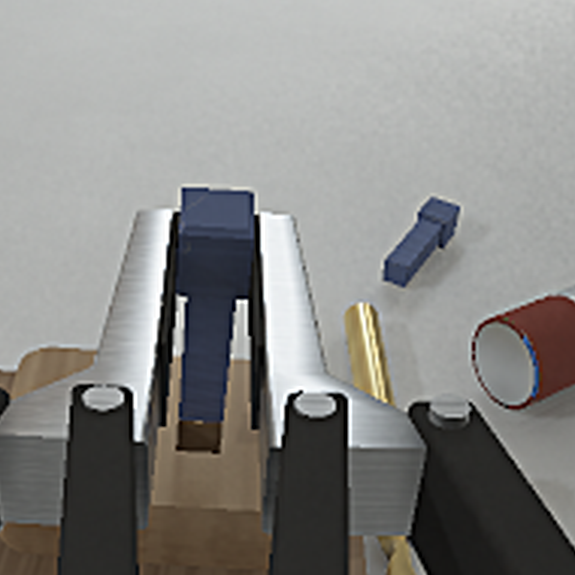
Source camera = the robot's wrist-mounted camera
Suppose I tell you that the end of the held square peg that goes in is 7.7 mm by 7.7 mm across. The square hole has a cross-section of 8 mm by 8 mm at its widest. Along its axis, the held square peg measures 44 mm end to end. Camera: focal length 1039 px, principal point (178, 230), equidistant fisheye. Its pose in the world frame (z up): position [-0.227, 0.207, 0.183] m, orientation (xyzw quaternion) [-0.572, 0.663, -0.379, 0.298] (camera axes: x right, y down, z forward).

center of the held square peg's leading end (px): (201, 404)
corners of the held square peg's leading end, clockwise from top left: (180, 386), (224, 389), (223, 423), (178, 420)
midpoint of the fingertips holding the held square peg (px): (214, 250)
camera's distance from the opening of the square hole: 18.7 cm
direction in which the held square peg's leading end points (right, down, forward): [-0.04, 0.76, 0.65]
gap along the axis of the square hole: 7.8 mm
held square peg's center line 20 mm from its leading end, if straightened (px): (207, 313)
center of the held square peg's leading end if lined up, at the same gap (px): (201, 404)
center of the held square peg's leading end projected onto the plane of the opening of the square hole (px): (199, 436)

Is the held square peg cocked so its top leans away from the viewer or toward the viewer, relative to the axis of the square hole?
toward

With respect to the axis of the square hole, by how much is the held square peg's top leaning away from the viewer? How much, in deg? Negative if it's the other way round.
-8.0

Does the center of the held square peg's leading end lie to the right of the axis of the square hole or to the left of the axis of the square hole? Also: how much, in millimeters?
0.0 mm

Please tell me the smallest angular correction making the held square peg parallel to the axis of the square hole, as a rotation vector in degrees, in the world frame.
[1, 8, 0]
